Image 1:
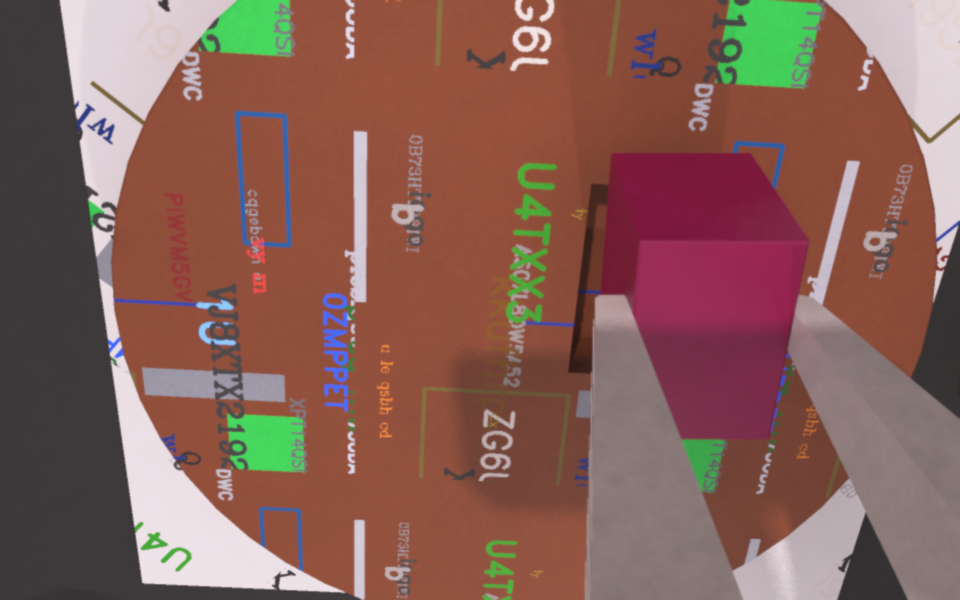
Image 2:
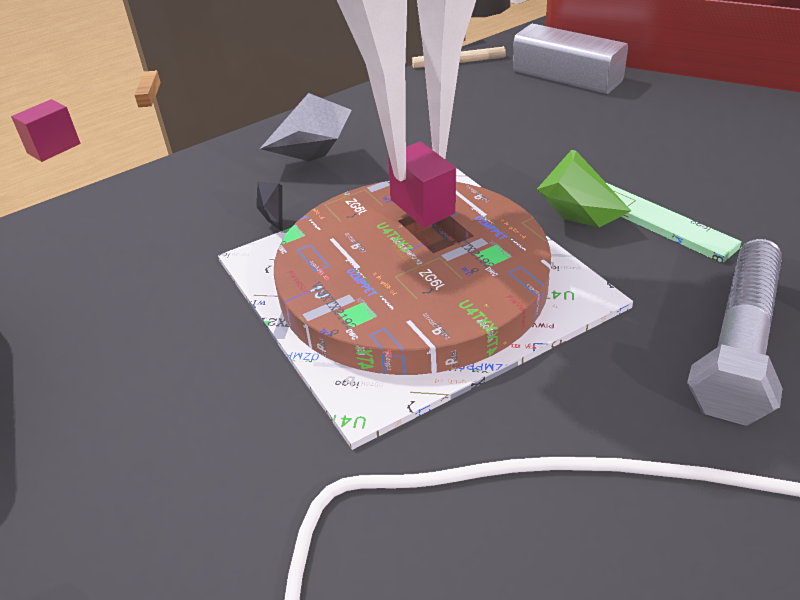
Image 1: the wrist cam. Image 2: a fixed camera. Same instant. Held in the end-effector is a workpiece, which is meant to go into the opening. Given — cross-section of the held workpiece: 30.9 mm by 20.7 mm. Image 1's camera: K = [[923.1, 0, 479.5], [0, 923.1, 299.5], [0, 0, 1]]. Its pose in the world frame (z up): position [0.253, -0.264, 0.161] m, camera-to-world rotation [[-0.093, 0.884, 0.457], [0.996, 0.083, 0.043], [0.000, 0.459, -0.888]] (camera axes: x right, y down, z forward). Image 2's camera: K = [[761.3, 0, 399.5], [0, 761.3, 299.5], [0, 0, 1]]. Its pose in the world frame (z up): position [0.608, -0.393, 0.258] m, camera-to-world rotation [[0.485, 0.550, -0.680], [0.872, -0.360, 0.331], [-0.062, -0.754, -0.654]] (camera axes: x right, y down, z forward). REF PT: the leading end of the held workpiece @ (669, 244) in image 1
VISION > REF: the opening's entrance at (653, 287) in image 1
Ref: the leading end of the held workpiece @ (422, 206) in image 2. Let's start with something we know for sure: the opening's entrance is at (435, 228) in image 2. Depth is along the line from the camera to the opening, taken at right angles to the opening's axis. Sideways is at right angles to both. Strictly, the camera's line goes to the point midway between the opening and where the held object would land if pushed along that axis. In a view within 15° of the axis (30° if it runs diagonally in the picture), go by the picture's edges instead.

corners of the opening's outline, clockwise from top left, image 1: (591, 183), (748, 192), (709, 380), (567, 372)
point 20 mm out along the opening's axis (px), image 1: (675, 346)
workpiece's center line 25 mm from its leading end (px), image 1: (702, 330)
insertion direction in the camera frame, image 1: [0.00, -0.46, 0.89]
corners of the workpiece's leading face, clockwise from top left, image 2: (390, 200), (421, 186), (455, 213), (423, 228)
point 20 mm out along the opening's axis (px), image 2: (434, 196)
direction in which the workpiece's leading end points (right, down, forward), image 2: [0.03, 0.72, 0.69]
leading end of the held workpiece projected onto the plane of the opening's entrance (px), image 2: (423, 218)
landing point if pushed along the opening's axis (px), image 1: (661, 225)
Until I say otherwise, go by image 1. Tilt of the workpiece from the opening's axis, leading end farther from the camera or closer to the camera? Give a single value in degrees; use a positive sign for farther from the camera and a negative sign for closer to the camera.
-3
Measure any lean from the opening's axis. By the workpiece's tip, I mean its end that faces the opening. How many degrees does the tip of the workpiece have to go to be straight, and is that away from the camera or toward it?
3°, away from the camera
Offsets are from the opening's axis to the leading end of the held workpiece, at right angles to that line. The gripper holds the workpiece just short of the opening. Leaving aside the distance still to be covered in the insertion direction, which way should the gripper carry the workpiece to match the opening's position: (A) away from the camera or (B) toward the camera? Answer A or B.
A
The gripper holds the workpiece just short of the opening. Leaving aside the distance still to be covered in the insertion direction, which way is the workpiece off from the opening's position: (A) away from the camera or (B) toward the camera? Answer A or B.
B
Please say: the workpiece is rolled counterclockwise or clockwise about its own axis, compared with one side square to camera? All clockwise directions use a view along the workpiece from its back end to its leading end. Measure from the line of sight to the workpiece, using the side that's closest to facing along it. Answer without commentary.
clockwise
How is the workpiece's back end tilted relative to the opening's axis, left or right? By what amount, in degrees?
left, 1°
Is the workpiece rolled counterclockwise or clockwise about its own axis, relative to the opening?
counterclockwise
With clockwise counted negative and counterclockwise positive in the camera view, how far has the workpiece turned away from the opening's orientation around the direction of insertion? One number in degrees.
+4°
